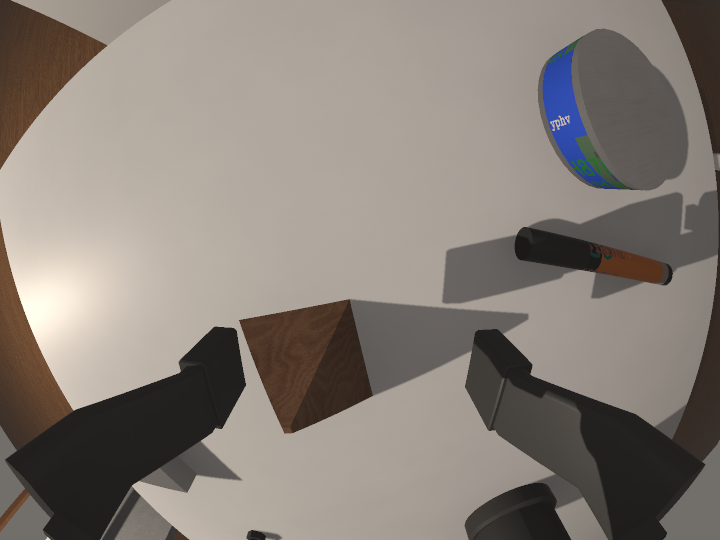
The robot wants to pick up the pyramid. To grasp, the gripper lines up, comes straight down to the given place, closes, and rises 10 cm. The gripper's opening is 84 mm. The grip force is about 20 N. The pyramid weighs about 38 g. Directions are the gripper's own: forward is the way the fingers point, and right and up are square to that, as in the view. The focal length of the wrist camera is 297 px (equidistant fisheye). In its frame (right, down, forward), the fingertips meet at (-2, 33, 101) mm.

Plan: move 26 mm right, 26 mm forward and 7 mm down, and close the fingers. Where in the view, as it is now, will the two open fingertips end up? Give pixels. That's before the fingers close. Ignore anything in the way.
(319, 346) and (498, 342)

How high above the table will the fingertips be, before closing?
17 mm

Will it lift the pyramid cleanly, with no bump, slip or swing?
No

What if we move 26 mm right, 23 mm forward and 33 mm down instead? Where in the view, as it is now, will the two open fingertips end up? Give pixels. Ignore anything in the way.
(322, 396) and (490, 389)

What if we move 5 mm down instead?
(243, 370) and (467, 372)

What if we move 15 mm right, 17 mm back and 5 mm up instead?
(265, 374) and (527, 368)

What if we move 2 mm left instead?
(236, 358) and (464, 361)

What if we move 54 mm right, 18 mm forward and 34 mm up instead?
(389, 259) and (569, 262)
